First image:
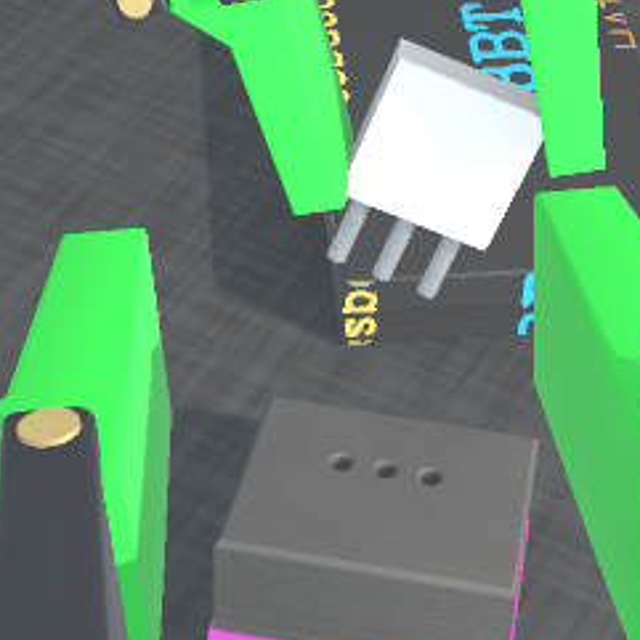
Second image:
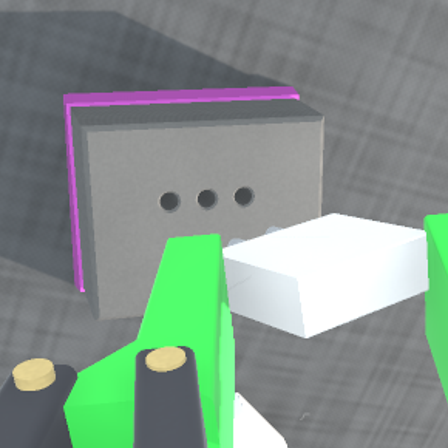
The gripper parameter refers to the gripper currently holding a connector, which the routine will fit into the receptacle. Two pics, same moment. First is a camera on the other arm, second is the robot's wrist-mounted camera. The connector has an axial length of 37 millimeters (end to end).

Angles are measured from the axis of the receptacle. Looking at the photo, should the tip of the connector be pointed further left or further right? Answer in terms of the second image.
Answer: It should be pointed further right.

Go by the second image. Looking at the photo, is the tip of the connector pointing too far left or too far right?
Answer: It's pointing too far left.

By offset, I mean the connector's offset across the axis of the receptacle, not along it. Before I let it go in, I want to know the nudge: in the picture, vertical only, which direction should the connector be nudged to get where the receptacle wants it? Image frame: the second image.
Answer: Down

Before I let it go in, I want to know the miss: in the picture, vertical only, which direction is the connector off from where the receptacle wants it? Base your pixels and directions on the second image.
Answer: Up

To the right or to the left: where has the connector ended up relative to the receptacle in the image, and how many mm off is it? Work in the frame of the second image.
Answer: To the left, 3.9 mm

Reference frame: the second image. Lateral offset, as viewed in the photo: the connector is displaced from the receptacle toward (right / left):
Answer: Left

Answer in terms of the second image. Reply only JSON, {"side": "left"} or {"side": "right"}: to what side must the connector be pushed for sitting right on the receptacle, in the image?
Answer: {"side": "right"}

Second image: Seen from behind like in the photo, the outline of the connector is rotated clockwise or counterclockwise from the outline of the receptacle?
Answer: counterclockwise

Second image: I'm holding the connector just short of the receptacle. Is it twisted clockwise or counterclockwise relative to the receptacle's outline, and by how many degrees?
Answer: Counterclockwise, 7 degrees.

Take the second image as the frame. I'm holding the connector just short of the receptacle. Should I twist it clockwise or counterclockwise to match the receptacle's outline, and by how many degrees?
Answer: Clockwise, 7 degrees.

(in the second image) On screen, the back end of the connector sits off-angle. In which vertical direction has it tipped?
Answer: Up

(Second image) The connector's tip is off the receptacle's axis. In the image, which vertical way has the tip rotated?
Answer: Down
